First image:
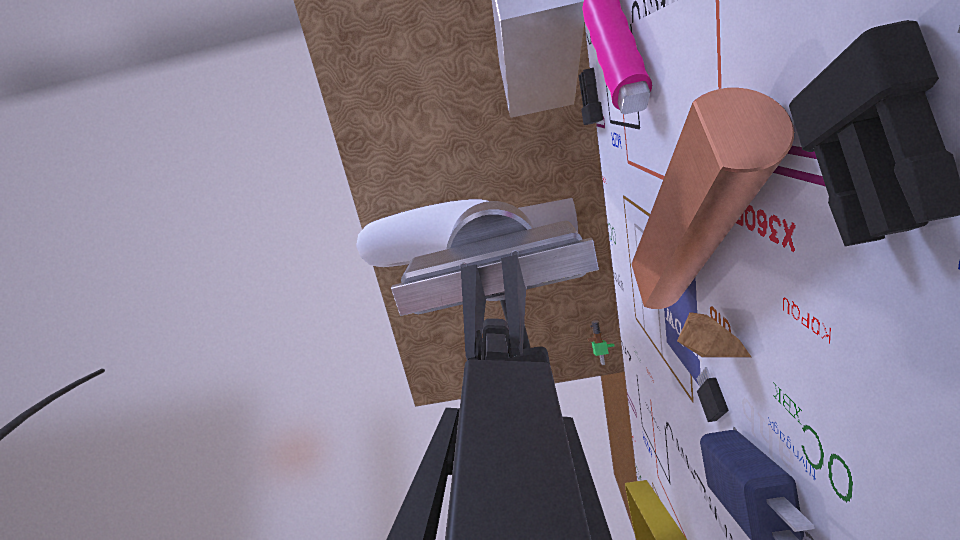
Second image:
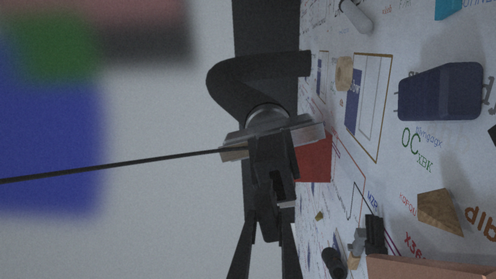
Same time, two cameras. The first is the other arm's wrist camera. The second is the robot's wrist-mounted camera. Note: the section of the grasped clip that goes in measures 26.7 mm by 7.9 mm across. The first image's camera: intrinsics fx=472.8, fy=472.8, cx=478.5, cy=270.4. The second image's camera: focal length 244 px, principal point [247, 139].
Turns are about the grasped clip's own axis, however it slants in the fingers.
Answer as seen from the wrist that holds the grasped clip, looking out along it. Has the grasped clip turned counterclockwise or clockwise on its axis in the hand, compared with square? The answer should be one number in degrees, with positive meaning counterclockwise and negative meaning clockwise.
17
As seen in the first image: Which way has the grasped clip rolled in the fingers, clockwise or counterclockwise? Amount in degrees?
17° clockwise
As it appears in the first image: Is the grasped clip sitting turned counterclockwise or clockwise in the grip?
Clockwise
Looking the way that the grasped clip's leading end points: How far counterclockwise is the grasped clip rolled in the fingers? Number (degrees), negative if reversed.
17
